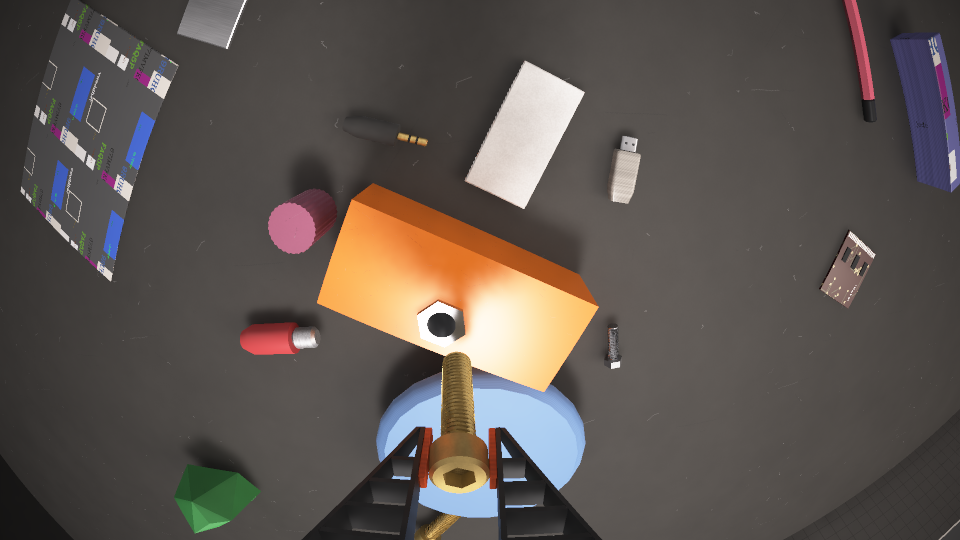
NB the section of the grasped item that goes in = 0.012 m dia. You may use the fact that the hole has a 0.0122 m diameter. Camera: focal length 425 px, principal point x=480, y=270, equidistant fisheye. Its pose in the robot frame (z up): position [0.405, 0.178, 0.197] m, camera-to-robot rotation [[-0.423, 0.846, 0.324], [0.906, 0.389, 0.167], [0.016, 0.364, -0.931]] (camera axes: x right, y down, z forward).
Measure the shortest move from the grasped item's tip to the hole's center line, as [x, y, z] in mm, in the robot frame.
[-7.2, -10.7, 0.0]

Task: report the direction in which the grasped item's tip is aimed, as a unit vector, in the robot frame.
[-0.03, -0.06, -1.00]

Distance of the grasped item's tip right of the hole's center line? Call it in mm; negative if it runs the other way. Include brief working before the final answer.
Tip at x=456, y=362, hole at x=441, y=325
Gap along the axis ≈ 11.9 mm
Pushed straight in, it lands at x=457, y=347
Its miss has a component of 18.3 px right
Scale that way ≈ 2.33 px/mm
Offset = 18.3 / 2.33 = 7.9 mm
Answer: 7.9

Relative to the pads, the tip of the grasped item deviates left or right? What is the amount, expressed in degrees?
Left, 3 degrees

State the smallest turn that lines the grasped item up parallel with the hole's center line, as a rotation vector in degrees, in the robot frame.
[3, -2, 0]

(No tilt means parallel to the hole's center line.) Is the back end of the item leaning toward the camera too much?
No

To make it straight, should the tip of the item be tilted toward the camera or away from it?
The tip should be tilted 3° away from the camera.

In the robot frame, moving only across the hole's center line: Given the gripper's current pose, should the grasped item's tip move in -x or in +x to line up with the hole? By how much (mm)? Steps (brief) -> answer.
Move right ≈ -7.9 mm, along [-0.32, 0.95, 0.00]
Move away from the camera ≈ -10.2 mm, along [0.95, 0.32, 0.00]
x: -7.9 × -0.32 + -10.2 × 0.95 = -7.2 mm
Answer: -x, 7.2 mm

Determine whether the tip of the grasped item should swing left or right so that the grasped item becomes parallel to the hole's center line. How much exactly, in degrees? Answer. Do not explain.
Right, 3 degrees

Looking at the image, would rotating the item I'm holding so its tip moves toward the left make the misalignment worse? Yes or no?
Yes

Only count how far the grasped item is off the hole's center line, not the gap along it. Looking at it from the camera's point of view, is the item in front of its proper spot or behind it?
behind
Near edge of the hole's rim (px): x=442, y=312
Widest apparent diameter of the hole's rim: 29 px
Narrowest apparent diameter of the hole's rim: 25 px
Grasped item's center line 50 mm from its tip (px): x=458, y=455
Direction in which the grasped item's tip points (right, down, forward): [-0.06, -0.41, 0.91]
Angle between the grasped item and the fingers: 5 degrees
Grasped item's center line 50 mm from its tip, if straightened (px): x=452, y=449
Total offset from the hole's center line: 12.9 mm
